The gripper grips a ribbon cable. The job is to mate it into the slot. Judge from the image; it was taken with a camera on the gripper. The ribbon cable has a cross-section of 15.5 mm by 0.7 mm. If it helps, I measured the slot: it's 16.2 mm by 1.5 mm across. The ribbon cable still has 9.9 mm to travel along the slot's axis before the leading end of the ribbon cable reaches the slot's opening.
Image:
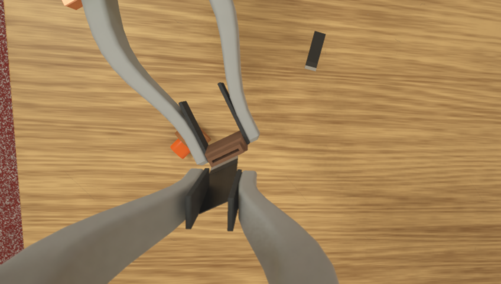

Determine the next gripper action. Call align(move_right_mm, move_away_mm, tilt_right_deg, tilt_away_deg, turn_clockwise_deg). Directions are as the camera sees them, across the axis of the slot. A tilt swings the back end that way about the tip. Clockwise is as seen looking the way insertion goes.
align(-0.1, 0.1, 0, 0, 0)

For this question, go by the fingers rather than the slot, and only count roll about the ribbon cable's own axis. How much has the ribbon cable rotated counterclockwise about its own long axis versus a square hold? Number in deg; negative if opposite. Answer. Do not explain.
+27

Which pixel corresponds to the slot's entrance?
(225, 156)

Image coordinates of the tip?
(224, 162)

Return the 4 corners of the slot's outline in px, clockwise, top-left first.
(211, 161), (238, 148), (239, 150), (213, 163)

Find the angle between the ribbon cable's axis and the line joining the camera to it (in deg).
21

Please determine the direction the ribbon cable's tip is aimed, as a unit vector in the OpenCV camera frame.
[-0.01, -0.30, 0.96]

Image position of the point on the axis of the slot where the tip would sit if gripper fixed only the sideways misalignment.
(224, 162)

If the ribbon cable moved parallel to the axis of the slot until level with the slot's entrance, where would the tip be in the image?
(225, 155)
